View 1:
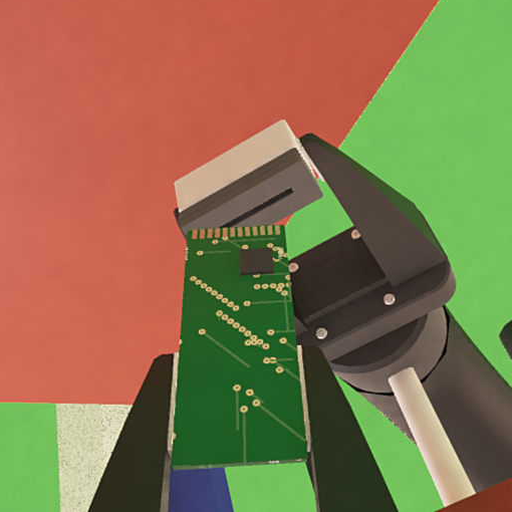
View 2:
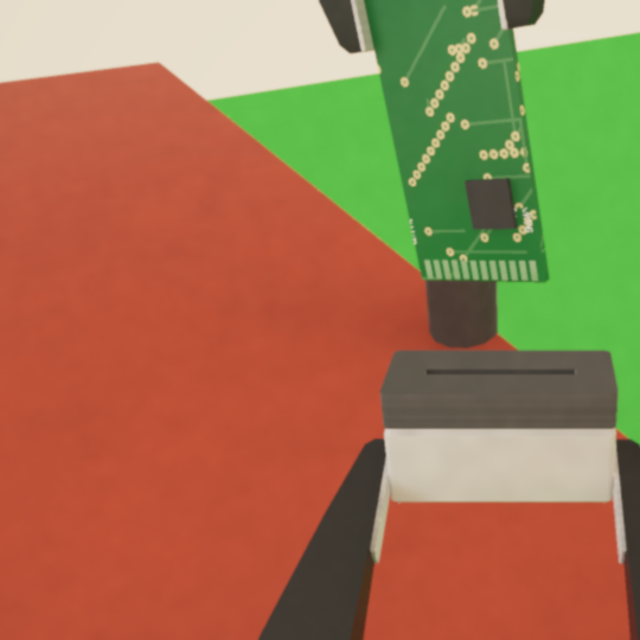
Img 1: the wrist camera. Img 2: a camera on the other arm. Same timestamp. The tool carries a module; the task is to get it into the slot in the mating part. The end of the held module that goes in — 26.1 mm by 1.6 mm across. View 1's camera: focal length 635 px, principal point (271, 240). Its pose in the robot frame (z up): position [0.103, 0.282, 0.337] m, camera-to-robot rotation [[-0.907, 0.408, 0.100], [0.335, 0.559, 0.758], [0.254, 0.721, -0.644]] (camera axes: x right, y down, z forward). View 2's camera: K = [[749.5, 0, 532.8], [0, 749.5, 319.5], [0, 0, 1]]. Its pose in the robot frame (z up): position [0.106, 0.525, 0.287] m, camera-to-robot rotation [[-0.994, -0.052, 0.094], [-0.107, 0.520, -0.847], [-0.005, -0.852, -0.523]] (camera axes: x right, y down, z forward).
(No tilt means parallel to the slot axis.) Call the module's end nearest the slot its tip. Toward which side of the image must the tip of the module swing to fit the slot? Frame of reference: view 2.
Left

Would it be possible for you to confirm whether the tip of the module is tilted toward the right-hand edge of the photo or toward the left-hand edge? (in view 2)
It is tilted toward the right-hand edge.

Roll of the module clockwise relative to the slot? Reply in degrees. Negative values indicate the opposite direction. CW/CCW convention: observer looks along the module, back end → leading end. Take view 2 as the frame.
26.3

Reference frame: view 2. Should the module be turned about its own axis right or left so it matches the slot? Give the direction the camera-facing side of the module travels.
right

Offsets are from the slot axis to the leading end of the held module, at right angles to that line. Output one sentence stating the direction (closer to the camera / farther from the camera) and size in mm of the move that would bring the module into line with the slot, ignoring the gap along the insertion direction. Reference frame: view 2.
Move it 9.3 mm closer to the camera.

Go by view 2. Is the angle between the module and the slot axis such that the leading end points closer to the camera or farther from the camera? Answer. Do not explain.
closer

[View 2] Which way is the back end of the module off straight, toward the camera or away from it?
Away from the camera, by 4.4°.

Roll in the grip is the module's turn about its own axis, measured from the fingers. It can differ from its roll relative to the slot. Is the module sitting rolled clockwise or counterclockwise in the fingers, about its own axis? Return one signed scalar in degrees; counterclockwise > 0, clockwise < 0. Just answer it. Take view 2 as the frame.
0.0
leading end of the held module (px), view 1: (236, 228)
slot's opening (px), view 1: (253, 212)
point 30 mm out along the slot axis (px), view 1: (274, 284)
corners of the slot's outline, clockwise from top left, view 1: (212, 231), (290, 187), (294, 192), (216, 235)
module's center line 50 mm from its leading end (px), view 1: (238, 385)
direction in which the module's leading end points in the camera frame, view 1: [-0.05, -0.68, 0.73]
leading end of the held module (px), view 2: (483, 280)
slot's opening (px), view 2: (500, 371)
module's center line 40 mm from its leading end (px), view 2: (442, 47)
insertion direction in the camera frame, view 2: [0.00, 0.91, 0.42]
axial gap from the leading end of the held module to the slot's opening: 0.0137 m
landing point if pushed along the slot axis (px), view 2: (485, 347)
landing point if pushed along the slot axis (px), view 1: (228, 197)
